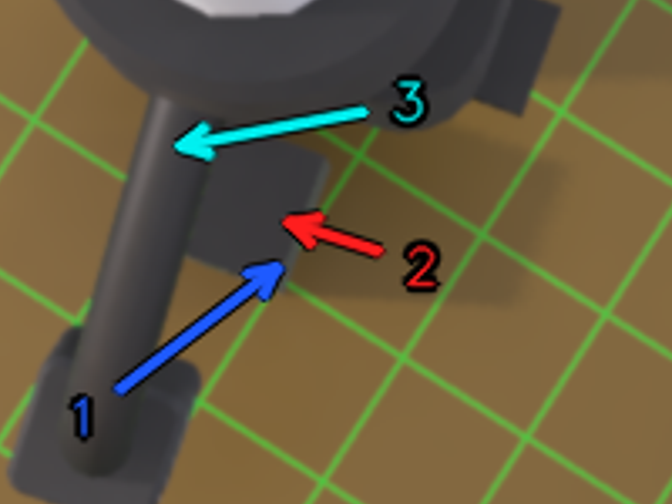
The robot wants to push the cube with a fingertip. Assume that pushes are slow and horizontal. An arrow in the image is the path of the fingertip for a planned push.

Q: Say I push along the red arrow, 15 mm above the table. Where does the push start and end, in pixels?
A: From (378, 251) to (289, 222)

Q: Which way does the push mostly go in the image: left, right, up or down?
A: left

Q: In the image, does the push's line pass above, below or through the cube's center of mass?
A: Through it

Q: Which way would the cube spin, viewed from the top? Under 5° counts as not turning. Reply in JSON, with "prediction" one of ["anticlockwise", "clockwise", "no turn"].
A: {"prediction": "no turn"}
